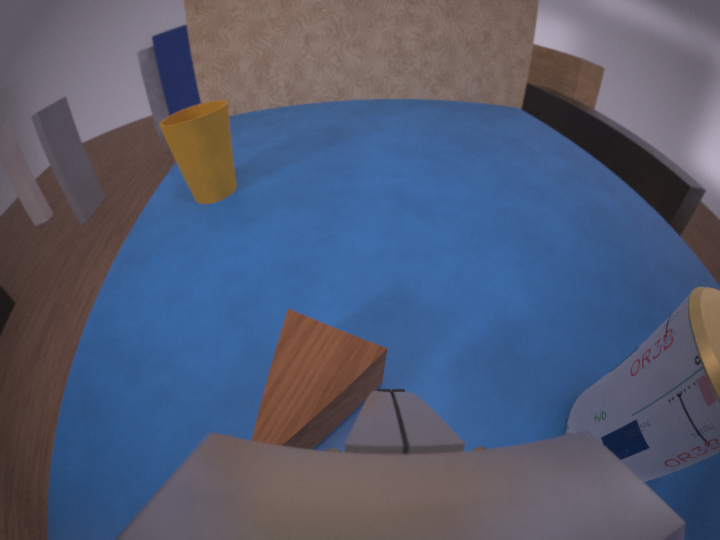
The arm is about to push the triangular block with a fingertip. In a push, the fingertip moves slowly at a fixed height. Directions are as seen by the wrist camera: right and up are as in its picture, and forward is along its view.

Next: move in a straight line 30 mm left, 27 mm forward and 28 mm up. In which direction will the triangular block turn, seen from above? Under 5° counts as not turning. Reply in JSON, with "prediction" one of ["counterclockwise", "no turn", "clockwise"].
{"prediction": "counterclockwise"}

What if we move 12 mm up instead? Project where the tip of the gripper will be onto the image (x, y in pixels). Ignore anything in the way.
[390, 377]

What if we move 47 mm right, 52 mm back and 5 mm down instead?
[546, 465]
